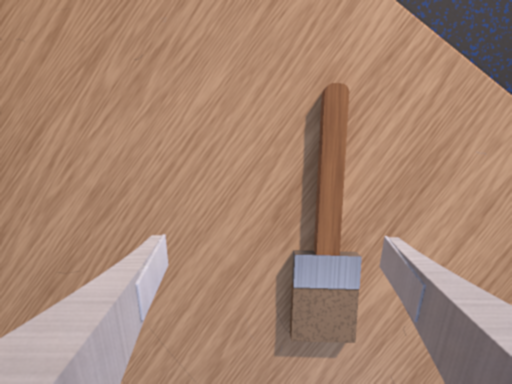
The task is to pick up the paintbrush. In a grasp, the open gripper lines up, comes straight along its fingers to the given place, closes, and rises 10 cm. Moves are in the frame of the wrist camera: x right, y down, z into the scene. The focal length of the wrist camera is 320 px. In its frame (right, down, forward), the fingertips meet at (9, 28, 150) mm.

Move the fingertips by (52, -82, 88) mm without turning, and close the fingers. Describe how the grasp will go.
It's held firmly, and lifts cleanly.
